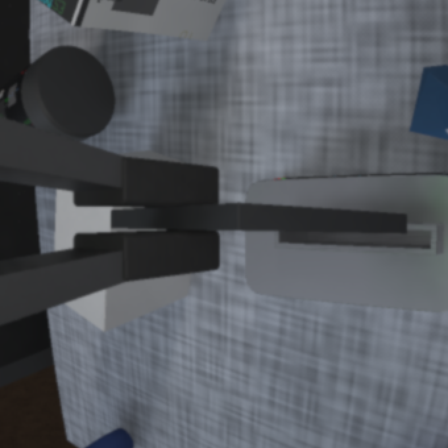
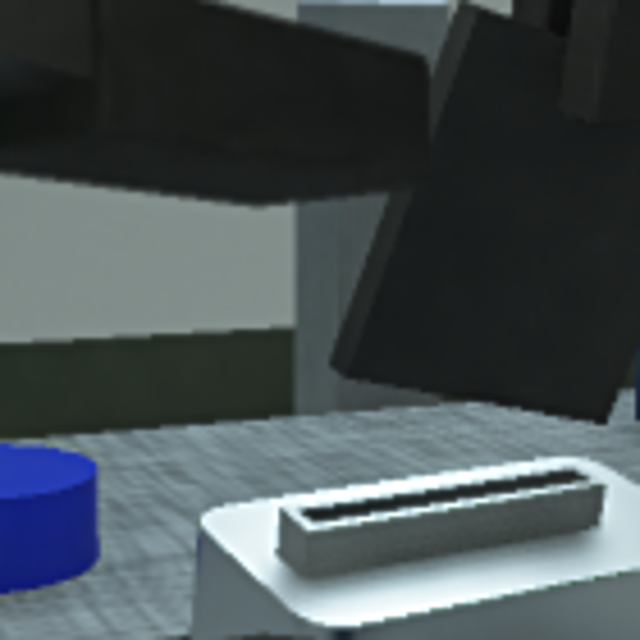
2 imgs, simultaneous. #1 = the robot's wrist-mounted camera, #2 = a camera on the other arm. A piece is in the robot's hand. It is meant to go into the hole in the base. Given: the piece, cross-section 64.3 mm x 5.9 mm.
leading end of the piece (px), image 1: (328, 223)
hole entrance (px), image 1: (349, 237)
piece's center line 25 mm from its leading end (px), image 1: (276, 221)
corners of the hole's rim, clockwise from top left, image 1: (278, 227), (431, 230), (430, 249), (278, 243)
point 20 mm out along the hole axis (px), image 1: (327, 239)
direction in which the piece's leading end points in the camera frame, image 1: [0.81, 0.02, 0.59]
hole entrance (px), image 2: (450, 494)
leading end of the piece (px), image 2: (474, 397)
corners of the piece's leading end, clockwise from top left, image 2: (327, 365), (587, 414), (606, 426), (345, 378)
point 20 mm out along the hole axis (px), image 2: (463, 397)
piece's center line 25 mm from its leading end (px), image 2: (523, 271)
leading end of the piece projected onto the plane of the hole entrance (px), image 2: (459, 507)
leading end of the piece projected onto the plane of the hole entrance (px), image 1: (353, 223)
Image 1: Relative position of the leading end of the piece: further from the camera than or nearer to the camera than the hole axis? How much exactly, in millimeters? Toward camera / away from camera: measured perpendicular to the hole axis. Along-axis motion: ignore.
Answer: nearer, 2.0 mm
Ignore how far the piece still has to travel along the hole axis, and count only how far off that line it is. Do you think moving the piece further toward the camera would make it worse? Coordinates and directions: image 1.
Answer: Yes
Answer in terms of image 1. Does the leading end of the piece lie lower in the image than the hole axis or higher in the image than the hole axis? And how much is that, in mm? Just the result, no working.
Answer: higher, 5.4 mm
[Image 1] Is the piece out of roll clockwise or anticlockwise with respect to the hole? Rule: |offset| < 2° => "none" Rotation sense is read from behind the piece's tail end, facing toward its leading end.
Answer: none
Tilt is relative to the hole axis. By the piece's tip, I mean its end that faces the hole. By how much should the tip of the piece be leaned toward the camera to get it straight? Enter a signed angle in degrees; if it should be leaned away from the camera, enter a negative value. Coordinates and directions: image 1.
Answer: -15°
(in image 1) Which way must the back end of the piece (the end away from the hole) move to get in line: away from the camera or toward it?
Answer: Toward it
